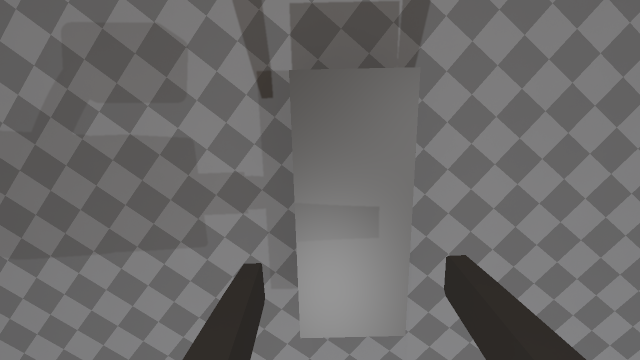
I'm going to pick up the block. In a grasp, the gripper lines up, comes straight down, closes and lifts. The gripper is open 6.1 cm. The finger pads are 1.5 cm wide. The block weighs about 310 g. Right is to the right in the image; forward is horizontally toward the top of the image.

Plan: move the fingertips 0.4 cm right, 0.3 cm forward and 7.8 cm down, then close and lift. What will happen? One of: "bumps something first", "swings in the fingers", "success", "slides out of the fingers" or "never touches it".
success
